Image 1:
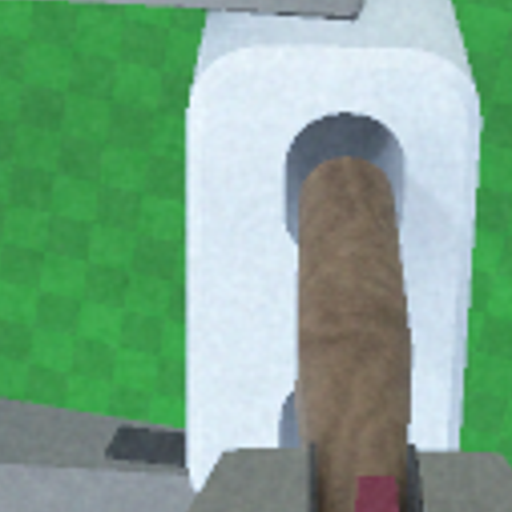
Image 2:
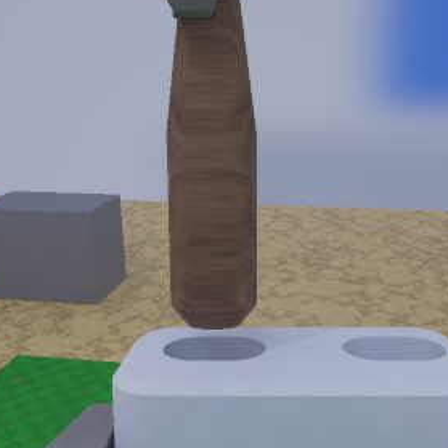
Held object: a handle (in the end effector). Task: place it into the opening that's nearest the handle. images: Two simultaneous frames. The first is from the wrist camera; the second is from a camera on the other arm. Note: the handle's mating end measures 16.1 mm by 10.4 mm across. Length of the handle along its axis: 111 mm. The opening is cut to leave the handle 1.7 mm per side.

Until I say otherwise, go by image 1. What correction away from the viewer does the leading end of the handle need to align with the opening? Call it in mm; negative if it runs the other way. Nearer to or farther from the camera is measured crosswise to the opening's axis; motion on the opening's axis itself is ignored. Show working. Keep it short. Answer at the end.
Image 1: leading end at (345, 208), opening at (344, 190)
Image 2: leading end at (214, 324), opening at (214, 348)
Let g be the gap along the axis, d the offset away from image 1's camera, and s the offset to the right in image 1
s ≈ 0.0 mm
In image 1 it looks 2.0 mm out along the axis: 0.42 g + 0.91 d = 2.0
In image 2 it looks 4.5 mm out along the axis: 0.95 g + 0.33 s = 4.5
Solving: g = 4.7 mm, d = 0.0 mm
=> 0.0
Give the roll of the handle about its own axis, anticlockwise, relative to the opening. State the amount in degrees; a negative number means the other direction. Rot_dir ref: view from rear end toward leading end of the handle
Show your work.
Across its leading end, its midline runs from (317, 207) to (373, 208)
Matched to the opening, that would run from (317, 207) to (373, 208)
So it's rolled about 0°
=> 0
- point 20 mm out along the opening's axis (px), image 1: (348, 271)
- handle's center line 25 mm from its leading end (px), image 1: (350, 318)
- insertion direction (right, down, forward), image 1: [-0.03, -0.34, 0.94]
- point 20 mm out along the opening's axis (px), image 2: (213, 244)
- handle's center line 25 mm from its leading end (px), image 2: (212, 191)
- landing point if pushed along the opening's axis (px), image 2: (214, 348)
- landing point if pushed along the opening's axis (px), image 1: (344, 190)
